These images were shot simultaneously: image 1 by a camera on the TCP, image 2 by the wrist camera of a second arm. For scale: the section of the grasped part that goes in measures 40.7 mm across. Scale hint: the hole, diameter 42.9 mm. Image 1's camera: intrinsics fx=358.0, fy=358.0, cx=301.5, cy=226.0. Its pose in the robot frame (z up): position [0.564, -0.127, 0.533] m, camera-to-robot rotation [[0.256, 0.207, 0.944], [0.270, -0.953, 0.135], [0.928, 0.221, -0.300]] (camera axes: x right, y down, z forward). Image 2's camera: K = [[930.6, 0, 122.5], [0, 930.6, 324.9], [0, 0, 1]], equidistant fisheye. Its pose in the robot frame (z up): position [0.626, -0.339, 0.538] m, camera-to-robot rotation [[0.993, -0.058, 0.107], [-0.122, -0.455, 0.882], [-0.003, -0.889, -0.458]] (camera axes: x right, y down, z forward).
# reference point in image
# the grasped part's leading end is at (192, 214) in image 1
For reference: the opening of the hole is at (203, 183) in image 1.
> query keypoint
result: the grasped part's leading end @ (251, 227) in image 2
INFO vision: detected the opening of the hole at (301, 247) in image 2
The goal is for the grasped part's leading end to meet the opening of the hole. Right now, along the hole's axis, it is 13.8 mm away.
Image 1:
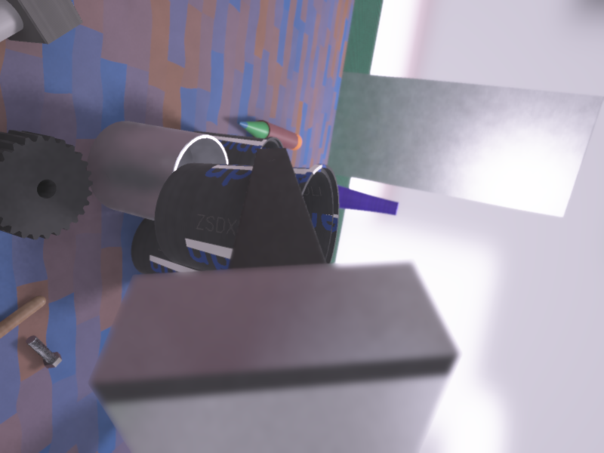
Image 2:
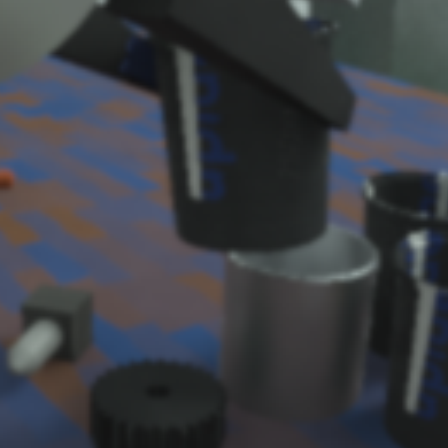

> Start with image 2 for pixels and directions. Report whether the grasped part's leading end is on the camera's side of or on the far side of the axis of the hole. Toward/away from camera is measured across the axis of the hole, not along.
Camera's side
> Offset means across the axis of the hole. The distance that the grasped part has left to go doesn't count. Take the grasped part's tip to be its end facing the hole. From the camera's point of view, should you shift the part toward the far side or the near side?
The far side
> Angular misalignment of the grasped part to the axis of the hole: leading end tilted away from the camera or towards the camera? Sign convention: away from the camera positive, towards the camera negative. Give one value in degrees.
-2
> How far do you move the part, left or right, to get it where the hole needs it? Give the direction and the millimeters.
14.5 mm right
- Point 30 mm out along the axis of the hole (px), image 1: (259, 196)
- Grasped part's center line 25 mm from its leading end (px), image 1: (246, 223)
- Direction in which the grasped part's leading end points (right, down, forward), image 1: [-0.92, -0.15, 0.36]
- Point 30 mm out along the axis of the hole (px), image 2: (309, 149)
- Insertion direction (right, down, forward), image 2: [0.00, 0.89, 0.46]
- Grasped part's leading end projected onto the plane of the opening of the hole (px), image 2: (248, 274)
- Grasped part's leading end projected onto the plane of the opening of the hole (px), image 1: (164, 207)
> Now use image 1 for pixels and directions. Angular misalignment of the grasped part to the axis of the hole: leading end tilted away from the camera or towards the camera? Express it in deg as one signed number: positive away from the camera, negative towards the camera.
4
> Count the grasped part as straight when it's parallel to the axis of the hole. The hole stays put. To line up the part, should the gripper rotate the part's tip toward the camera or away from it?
Rotate the tip 4° toward the camera.
